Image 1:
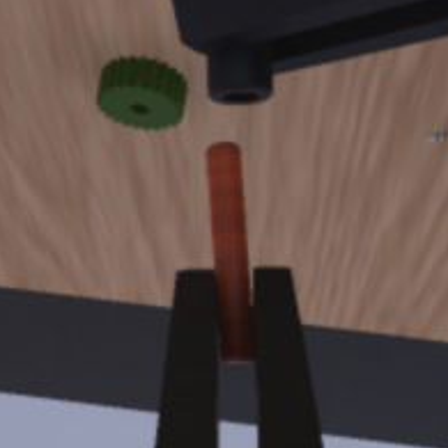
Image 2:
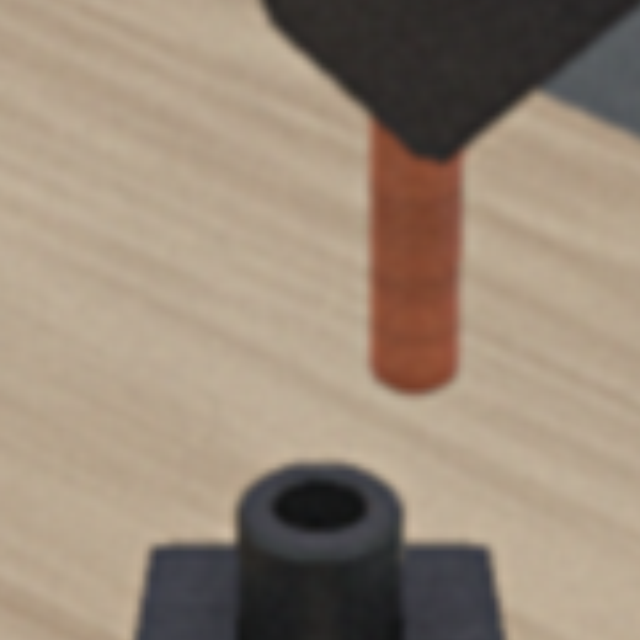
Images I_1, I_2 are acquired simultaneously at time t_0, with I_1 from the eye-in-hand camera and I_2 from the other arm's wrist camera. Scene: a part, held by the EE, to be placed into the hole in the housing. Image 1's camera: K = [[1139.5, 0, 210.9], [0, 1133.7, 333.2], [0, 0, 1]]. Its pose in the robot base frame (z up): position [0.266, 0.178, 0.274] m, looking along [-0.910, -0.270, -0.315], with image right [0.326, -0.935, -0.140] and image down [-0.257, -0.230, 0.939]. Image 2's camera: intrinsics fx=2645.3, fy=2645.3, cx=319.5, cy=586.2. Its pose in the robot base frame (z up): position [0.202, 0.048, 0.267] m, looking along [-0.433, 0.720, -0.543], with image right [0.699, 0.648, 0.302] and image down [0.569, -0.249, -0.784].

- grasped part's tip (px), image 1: (222, 144)
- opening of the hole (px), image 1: (240, 97)
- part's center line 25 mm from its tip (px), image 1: (237, 346)
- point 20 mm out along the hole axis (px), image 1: (245, 253)
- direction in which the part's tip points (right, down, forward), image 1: [-0.07, -1.00, 0.07]
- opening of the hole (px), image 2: (320, 503)
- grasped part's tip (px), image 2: (414, 378)
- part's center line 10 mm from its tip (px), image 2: (416, 197)
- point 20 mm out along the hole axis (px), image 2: (320, 137)
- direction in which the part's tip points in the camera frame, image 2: [0.01, 0.77, 0.64]
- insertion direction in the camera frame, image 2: [0.00, 0.80, 0.61]
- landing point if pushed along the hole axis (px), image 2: (411, 496)
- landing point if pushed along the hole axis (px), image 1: (221, 89)
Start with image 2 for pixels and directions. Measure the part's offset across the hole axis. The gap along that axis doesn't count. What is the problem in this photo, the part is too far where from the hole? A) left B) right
B
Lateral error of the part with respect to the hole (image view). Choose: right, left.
Right
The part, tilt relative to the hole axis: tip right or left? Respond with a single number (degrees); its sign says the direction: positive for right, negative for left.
0.7
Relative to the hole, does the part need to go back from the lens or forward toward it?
Forward toward the lens, 1 mm.
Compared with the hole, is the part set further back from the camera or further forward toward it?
Further back
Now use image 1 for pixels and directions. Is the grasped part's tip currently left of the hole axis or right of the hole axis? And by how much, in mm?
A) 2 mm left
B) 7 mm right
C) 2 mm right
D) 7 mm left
A
